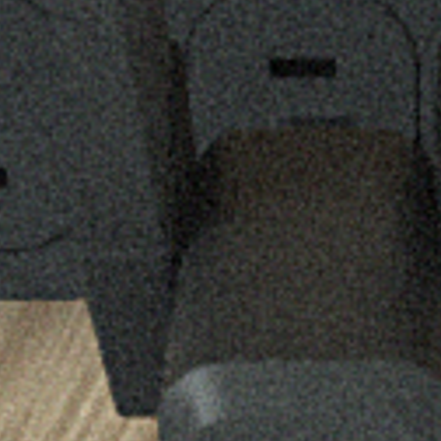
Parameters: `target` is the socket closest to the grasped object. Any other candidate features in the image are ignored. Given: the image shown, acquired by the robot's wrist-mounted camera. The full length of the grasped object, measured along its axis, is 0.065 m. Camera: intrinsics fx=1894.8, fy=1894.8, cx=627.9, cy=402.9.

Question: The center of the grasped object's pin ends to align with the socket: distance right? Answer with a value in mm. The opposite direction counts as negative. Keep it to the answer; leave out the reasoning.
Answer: -2.1
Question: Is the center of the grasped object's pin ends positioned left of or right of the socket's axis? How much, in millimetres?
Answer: right, 2.1 mm
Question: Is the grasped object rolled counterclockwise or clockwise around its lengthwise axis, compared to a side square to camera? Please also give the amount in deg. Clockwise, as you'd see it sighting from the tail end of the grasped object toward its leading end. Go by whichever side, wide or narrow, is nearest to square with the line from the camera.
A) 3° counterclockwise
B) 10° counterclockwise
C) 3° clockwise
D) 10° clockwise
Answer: A
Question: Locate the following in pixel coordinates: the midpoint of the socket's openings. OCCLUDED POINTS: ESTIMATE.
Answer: [305, 122]
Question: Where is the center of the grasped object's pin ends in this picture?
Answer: [322, 178]
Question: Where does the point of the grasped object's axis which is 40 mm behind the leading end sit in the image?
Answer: [317, 380]
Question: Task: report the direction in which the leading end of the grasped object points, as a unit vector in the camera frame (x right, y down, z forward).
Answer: [-0.12, -0.54, 0.83]
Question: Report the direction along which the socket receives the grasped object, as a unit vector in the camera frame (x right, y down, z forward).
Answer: [-0.12, -0.55, 0.83]
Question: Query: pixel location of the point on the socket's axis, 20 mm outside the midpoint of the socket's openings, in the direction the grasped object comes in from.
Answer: [300, 207]
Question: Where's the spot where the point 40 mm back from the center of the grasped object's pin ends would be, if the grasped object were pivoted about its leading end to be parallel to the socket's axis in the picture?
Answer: [316, 386]
